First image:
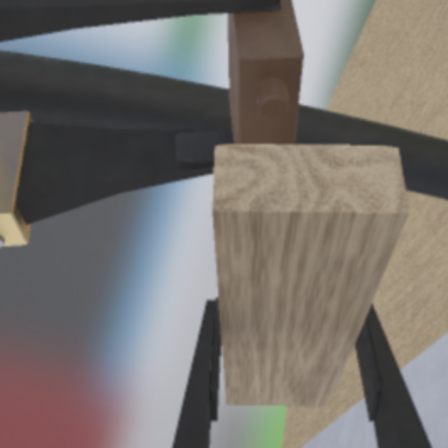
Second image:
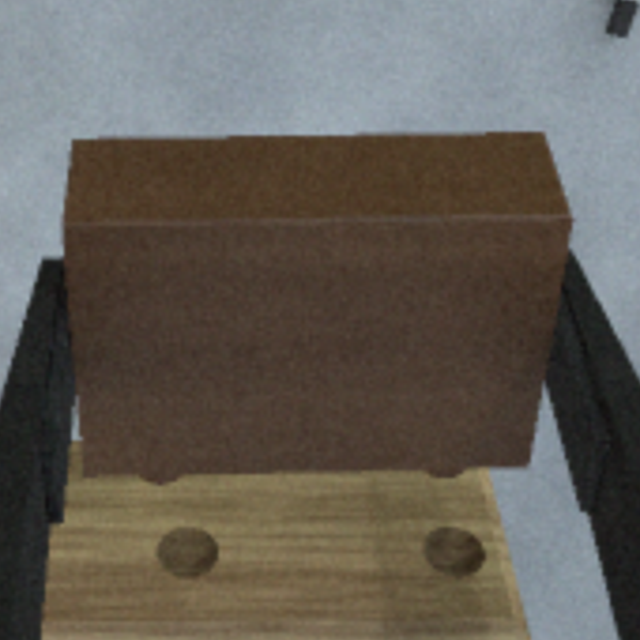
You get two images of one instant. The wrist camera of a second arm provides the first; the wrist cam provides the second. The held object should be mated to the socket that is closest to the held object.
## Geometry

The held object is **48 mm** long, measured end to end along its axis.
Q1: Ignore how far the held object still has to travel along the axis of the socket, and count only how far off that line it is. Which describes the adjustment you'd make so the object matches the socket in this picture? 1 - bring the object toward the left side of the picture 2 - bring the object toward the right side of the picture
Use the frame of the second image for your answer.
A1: 2

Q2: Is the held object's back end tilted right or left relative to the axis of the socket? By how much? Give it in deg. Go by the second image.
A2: 1 degree left

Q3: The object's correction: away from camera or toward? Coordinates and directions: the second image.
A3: Away from the camera.

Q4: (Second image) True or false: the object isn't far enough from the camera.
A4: True

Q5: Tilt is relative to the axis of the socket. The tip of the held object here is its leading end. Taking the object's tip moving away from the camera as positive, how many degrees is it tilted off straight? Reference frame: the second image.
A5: 6°

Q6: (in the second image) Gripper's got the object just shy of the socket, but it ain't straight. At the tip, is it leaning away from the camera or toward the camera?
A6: Away
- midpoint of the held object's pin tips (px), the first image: (271, 157)
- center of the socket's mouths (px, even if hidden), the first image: (275, 209)
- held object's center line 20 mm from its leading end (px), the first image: (262, 98)
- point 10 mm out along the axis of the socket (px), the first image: (275, 173)
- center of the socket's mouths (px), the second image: (321, 551)
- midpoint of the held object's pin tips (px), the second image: (301, 461)
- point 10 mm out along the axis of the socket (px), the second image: (325, 497)
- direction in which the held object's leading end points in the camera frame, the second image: [-0.01, 0.85, 0.53]
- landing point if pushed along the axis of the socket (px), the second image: (295, 555)
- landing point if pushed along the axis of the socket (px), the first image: (272, 217)

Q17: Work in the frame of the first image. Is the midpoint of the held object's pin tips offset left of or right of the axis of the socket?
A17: left
